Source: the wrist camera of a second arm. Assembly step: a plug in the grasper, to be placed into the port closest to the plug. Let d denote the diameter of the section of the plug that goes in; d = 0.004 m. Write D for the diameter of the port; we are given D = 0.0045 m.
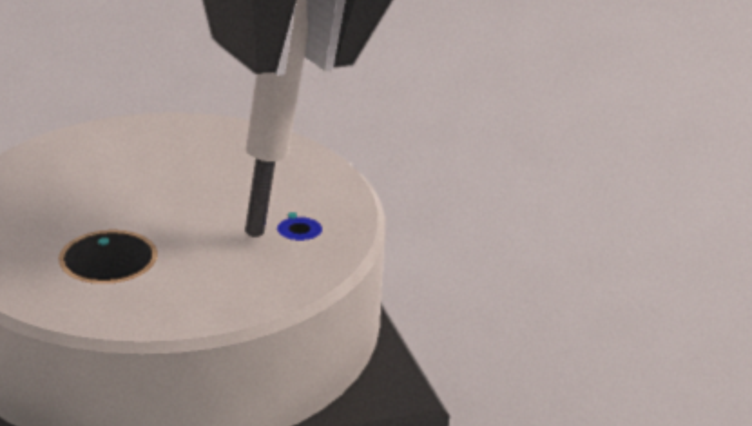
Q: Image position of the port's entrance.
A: (299, 228)

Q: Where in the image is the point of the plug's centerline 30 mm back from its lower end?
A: (275, 93)

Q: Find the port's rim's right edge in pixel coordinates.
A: (310, 228)

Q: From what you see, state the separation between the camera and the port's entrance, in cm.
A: 25.3 cm

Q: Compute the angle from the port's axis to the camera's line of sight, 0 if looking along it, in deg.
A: 58.2°

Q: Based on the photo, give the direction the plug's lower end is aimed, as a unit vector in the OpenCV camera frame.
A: [-0.11, 0.86, 0.49]

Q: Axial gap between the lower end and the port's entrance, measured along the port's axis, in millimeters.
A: 1 mm

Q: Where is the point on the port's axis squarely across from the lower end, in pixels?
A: (299, 222)

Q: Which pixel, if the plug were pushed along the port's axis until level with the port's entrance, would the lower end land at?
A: (254, 240)

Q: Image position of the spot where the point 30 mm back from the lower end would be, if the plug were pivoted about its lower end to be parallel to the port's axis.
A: (253, 96)

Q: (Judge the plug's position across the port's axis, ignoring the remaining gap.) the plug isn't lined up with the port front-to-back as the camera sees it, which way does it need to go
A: back, away from the camera

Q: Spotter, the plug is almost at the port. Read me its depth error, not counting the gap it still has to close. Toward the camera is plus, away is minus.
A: +5 mm

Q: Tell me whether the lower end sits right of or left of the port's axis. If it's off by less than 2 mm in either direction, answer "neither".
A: left

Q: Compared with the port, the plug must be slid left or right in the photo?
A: Right

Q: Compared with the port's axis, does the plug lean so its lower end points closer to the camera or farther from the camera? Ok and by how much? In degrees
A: closer, 3.7°

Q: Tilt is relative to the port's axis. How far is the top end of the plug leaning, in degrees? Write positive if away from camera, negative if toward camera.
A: +3.7°

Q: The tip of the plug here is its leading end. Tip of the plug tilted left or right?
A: Left
